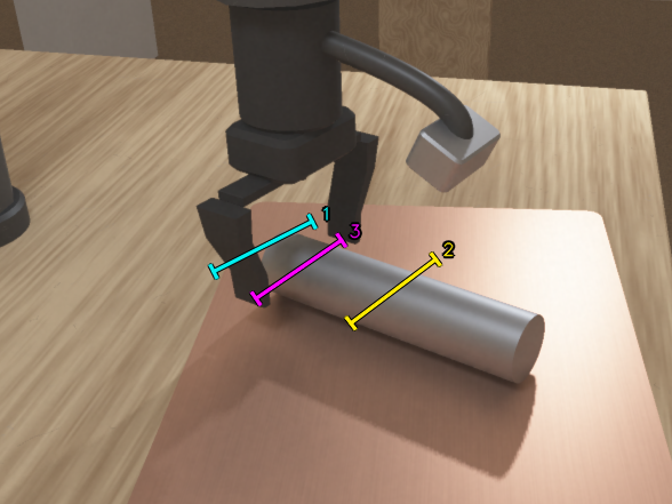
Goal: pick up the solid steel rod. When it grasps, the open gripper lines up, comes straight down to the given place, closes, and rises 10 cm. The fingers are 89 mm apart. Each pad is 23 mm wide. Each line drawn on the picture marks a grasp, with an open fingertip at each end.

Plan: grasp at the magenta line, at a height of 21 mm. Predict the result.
It swings in the fingers, since they grip too far from its center of mass.
